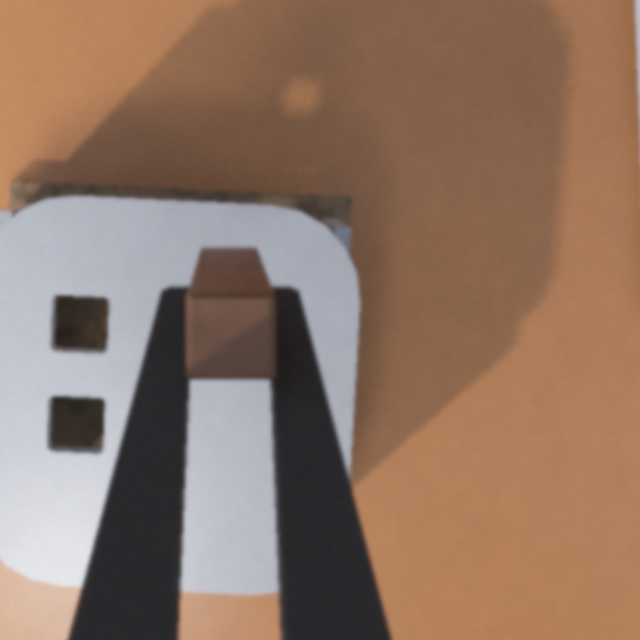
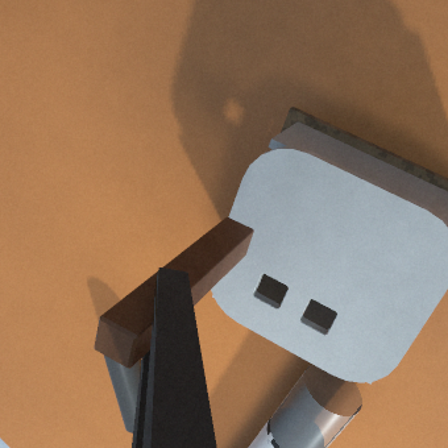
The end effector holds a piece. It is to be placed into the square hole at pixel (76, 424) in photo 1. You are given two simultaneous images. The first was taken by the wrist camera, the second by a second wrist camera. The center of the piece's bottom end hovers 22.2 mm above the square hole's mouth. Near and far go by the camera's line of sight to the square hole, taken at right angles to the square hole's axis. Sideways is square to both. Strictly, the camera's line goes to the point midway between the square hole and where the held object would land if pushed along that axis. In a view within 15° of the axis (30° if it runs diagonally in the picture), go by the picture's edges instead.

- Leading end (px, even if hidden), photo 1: (229, 275)
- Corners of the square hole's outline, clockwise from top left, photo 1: (49, 395), (105, 398), (103, 453), (47, 450)
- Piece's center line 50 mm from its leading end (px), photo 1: (230, 320)
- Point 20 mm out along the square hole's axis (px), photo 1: (59, 454)
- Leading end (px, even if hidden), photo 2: (236, 235)
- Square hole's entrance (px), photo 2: (318, 317)
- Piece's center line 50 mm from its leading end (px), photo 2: (145, 316)
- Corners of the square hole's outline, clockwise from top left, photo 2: (310, 298), (337, 313), (325, 335), (299, 321)
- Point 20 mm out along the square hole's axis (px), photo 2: (300, 348)
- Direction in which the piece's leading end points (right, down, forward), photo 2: [0.40, -0.39, 0.83]
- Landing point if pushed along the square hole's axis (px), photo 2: (263, 211)
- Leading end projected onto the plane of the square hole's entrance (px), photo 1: (228, 261)
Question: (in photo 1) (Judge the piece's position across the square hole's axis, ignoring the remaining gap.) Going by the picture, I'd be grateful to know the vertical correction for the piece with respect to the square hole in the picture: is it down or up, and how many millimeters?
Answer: Down, 29.8 mm
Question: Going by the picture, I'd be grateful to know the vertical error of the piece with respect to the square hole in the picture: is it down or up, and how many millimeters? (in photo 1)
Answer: Up, 29.8 mm
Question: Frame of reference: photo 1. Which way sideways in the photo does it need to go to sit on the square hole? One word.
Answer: left
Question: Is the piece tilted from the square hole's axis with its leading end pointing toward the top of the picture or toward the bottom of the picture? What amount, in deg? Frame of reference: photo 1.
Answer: Down, 0.6 degrees
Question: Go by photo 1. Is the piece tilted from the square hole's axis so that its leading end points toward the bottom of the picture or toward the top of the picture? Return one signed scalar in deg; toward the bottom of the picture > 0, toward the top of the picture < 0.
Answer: +0.6
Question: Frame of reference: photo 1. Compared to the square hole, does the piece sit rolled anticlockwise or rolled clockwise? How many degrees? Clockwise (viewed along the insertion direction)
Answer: Anticlockwise, 2.7 degrees
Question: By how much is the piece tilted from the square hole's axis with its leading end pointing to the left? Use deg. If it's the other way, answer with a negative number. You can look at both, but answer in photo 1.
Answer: +0.1
